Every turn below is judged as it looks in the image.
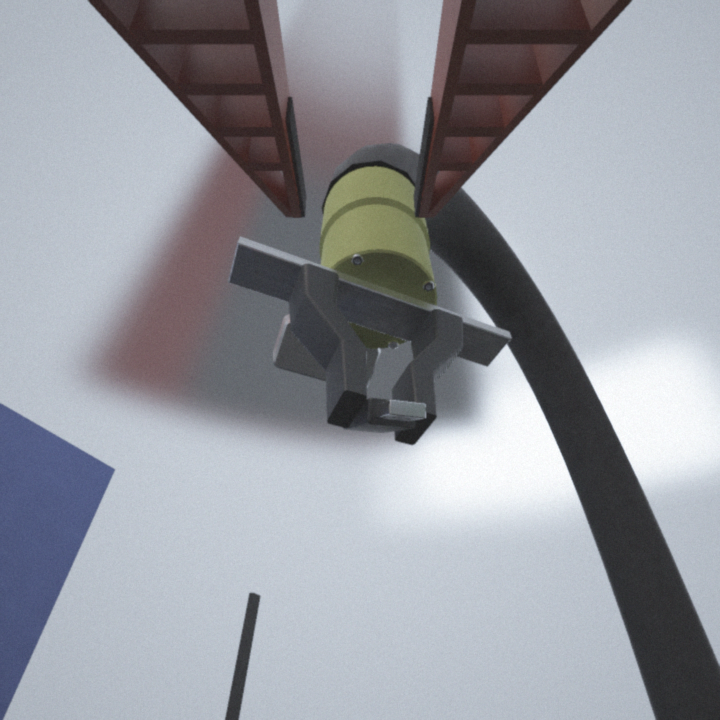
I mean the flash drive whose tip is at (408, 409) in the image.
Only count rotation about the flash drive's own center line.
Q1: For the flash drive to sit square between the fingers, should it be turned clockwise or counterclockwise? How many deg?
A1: clockwise, 9°
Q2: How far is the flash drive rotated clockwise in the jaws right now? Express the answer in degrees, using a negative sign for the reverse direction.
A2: -9
